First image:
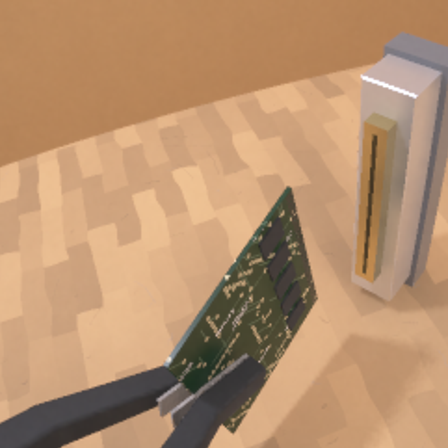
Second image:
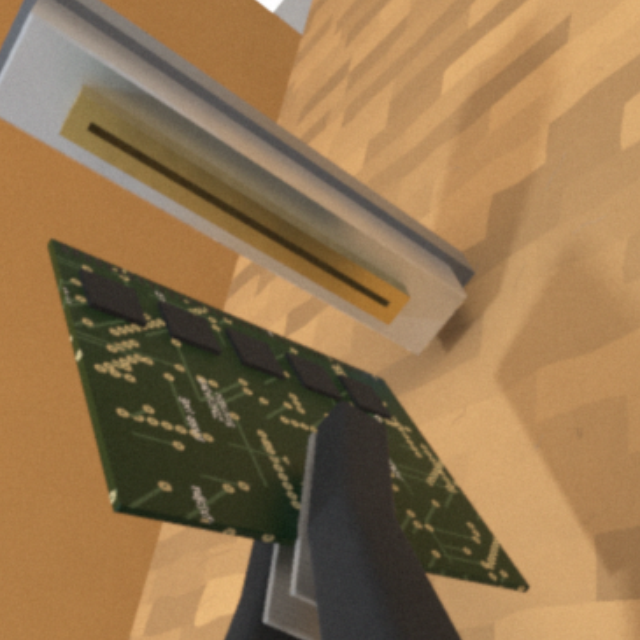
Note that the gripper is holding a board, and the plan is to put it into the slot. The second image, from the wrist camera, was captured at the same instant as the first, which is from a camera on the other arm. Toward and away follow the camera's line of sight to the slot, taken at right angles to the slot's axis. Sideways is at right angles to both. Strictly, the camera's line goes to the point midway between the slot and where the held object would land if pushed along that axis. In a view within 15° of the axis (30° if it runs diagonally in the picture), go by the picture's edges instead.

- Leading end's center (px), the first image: (305,250)
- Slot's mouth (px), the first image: (369,212)
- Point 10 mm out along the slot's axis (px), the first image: (356,227)
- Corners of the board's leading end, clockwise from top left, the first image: (288,188), (292,190), (317,296), (314,295)
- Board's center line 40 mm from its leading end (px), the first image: (249,337)
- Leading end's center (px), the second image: (243,322)
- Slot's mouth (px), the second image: (257,226)
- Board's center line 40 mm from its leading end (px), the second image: (306,439)
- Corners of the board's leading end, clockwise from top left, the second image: (61,241), (377,376), (373,381), (57,249)
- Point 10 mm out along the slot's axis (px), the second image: (260,244)
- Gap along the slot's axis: 31.6 mm
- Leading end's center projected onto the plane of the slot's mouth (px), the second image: (234,256)
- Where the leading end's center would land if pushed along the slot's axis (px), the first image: (349,202)
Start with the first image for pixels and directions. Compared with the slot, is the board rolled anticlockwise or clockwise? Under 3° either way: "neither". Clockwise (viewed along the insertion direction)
neither
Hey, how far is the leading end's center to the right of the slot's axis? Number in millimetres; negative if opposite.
-8.6
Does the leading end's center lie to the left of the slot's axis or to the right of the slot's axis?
Left
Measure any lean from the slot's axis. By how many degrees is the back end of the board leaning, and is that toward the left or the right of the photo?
9°, toward the right.
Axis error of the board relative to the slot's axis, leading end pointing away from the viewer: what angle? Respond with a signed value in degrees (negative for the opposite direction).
-7
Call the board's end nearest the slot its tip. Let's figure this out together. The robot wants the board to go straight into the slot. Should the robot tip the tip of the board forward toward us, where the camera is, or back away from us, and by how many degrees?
Back away from us, 7 degrees.
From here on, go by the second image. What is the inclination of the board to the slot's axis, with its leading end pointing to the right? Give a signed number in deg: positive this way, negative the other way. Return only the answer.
-11
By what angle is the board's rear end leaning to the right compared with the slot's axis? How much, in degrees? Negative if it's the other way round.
11
